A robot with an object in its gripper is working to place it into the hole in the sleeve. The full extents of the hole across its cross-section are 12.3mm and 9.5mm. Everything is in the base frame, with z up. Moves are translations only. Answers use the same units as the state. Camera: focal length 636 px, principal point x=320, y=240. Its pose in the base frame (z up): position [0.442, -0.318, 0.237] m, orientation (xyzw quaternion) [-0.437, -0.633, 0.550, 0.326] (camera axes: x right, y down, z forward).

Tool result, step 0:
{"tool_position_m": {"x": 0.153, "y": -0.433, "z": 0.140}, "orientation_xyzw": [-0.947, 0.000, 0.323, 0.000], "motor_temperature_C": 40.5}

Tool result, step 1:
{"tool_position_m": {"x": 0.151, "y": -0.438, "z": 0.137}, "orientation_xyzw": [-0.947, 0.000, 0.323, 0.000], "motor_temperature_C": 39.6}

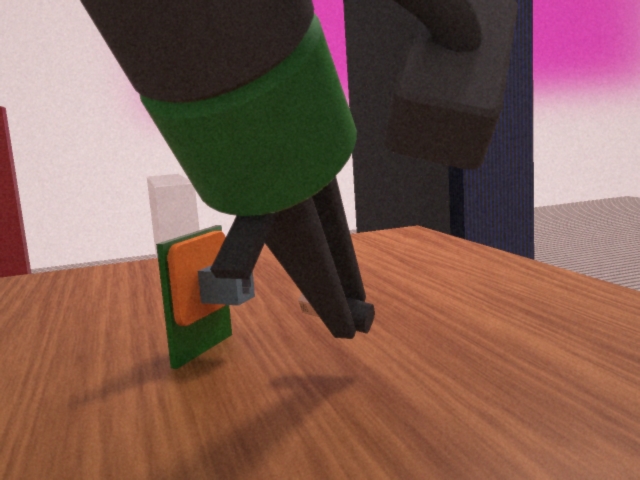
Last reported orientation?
[-0.947, 0.000, 0.323, 0.000]
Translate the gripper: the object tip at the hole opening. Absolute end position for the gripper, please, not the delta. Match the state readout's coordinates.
{"x": 0.145, "y": -0.476, "z": 0.143}
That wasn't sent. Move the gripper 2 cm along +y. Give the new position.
{"x": 0.151, "y": -0.418, "z": 0.137}
